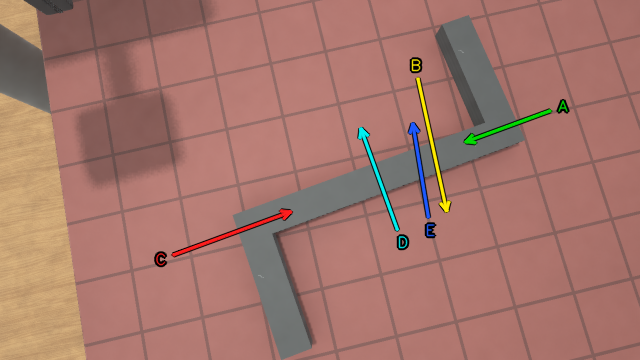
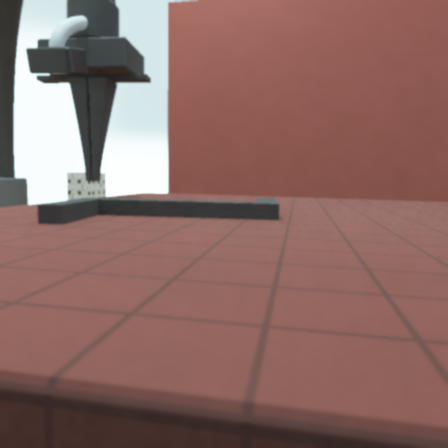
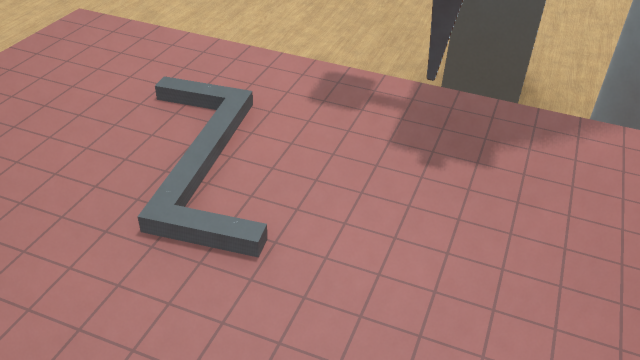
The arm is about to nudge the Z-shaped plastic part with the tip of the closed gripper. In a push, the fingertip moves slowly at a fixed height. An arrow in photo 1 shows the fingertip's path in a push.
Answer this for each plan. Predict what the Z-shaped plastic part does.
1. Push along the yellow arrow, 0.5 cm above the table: It slides, and turns clockwise by about 20° (seen from above).
